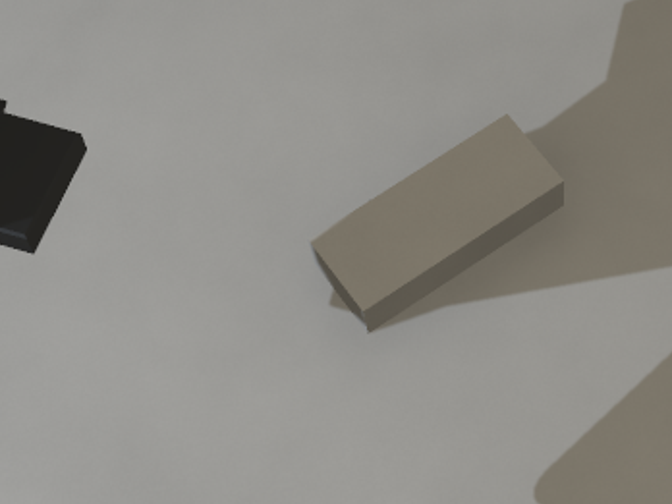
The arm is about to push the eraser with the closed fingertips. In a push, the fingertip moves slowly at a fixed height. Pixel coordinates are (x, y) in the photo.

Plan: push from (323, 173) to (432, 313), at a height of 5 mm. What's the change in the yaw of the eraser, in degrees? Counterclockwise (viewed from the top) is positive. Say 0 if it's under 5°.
60
